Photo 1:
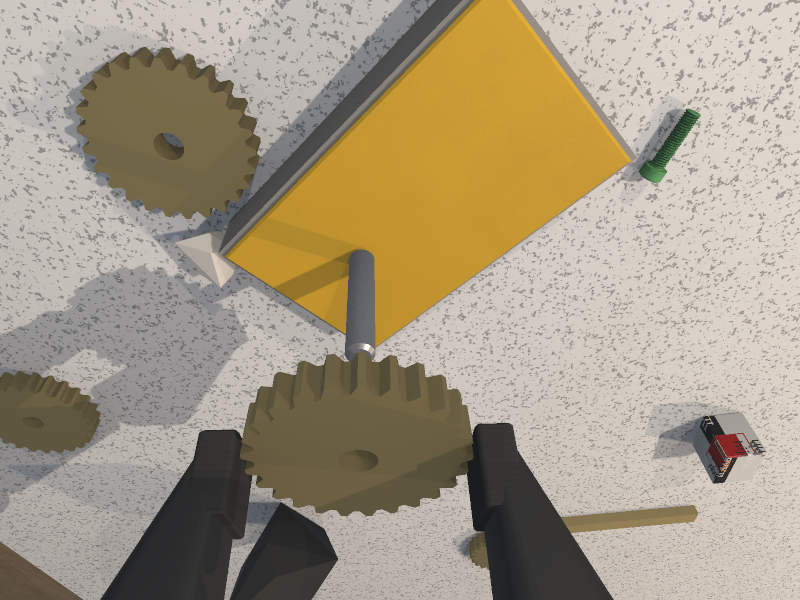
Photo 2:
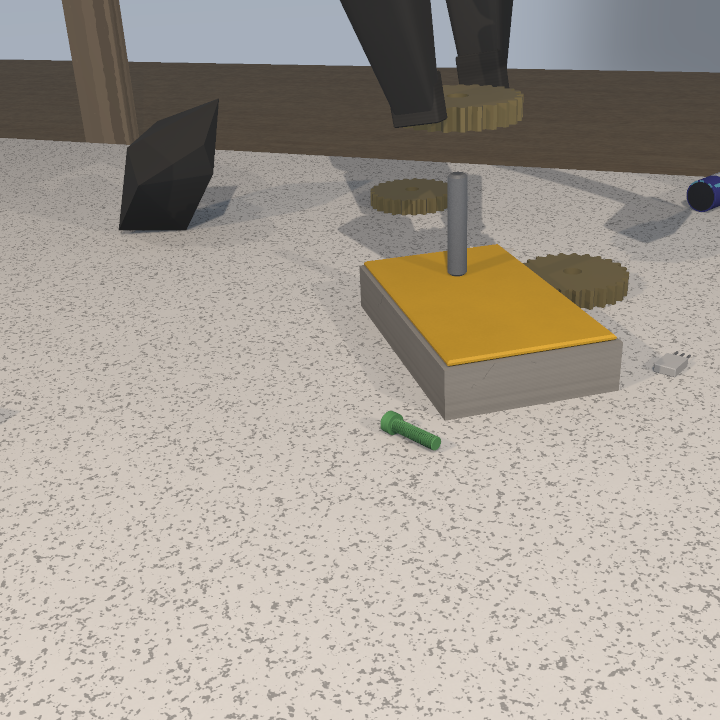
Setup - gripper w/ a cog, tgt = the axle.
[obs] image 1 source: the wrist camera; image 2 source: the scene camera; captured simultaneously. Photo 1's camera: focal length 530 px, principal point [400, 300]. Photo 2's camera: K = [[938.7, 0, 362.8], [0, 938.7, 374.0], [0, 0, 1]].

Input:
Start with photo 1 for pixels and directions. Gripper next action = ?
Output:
It's lined up and straight, so slide it straight on.
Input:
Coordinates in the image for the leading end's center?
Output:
[359, 426]
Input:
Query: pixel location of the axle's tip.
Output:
[360, 356]
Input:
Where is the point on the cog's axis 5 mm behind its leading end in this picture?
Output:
[358, 445]
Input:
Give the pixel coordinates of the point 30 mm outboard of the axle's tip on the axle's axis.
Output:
[358, 457]
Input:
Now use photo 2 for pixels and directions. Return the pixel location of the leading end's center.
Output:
[457, 118]
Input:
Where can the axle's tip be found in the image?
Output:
[457, 173]
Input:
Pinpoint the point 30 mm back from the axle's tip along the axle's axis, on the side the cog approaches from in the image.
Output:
[457, 97]
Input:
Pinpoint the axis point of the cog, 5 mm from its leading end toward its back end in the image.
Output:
[457, 105]
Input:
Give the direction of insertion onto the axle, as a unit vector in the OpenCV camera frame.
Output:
[0.04, 0.89, 0.45]
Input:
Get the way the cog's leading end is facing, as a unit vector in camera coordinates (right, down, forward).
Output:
[0.04, 0.89, 0.45]
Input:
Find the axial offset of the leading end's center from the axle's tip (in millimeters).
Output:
22.0
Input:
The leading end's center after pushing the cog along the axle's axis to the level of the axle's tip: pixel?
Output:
[457, 173]
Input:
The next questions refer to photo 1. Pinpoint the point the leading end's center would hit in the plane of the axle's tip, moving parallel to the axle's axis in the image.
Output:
[360, 356]
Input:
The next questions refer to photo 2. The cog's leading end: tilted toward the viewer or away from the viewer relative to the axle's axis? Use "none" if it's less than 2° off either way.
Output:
none
